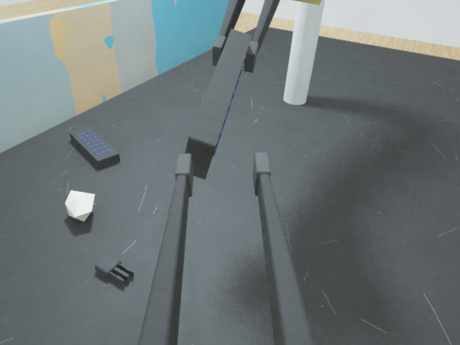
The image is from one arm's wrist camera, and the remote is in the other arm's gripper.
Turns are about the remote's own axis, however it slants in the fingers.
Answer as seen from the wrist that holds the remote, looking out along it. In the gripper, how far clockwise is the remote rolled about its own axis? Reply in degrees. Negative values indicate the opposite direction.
-10

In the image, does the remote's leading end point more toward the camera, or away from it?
toward

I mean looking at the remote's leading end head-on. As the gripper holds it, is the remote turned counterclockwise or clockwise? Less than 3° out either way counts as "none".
clockwise
